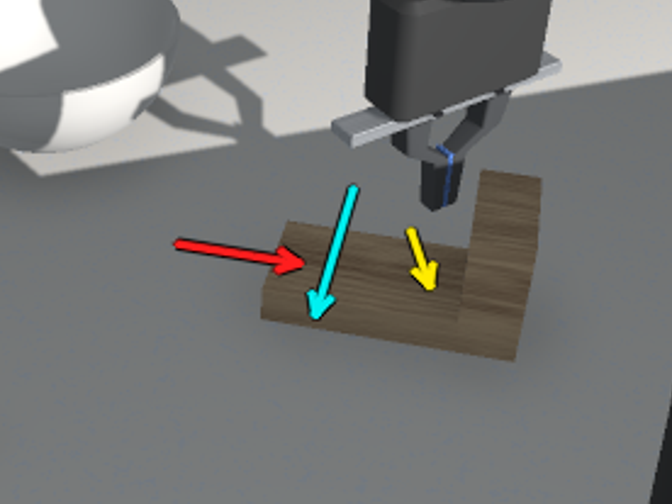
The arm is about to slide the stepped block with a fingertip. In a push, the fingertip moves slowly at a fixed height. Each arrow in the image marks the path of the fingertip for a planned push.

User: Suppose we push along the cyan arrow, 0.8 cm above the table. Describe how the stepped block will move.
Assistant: It slides, and turns counterclockwise by about 40° (seen from above).

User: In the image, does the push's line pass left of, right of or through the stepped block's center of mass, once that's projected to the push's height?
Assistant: Left of it

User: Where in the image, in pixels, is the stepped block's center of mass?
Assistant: (434, 273)

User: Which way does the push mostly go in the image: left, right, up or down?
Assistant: down

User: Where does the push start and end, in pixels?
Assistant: From (353, 189) to (315, 314)
